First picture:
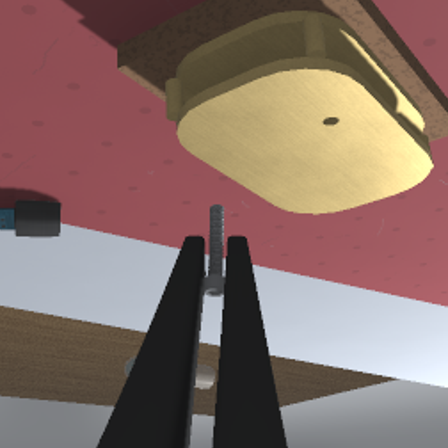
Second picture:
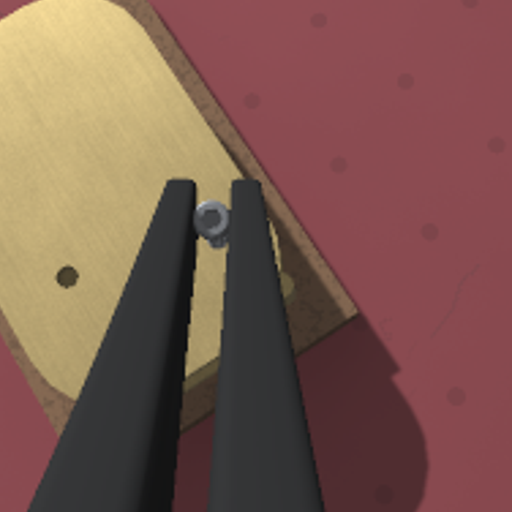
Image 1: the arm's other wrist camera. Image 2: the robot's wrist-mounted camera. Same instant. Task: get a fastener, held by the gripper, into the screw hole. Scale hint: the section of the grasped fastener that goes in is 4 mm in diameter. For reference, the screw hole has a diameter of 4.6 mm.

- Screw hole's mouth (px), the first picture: (331, 121)
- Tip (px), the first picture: (217, 207)
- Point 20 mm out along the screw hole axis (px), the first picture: (339, 184)
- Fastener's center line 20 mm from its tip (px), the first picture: (215, 275)
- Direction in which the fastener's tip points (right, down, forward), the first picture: [0.00, -0.87, 0.49]
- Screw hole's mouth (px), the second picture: (67, 276)
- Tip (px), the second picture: (217, 239)
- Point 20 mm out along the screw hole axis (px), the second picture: (42, 257)
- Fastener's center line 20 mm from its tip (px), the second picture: (212, 223)
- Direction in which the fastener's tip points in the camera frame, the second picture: [0.00, 0.23, 0.97]
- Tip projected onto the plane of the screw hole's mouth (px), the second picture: (230, 264)
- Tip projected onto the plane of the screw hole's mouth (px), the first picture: (212, 132)
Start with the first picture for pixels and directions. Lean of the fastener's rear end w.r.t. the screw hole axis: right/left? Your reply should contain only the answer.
Left
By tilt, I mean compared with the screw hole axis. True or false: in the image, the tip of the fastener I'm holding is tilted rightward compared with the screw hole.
True
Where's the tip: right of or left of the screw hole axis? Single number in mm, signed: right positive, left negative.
-34
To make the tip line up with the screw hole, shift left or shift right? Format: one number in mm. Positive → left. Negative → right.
-34
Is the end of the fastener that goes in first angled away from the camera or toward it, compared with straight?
away
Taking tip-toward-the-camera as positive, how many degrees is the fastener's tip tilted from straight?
-5 degrees
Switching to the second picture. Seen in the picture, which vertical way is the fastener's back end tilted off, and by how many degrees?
Down, 5°
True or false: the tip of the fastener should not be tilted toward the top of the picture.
True
